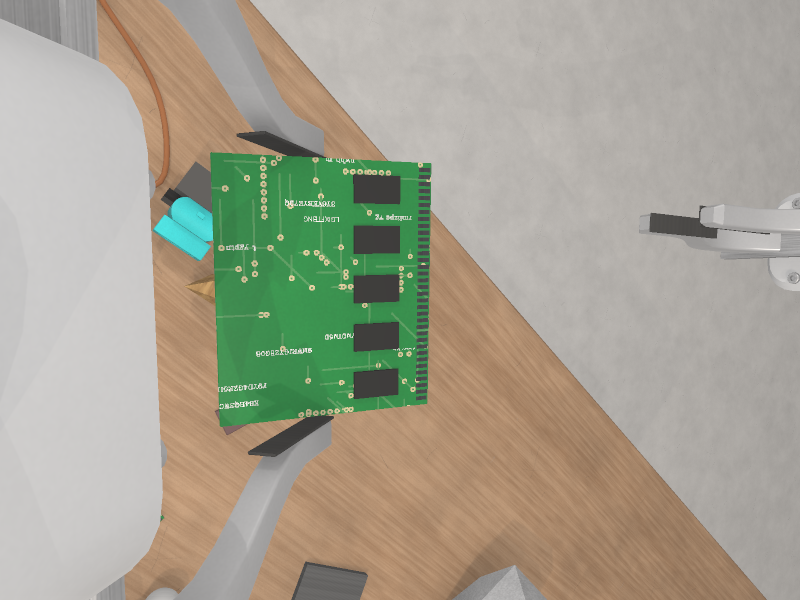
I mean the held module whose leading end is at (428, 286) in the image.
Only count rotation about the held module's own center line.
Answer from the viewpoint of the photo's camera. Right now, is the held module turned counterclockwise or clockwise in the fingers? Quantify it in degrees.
Clockwise, 4.5°
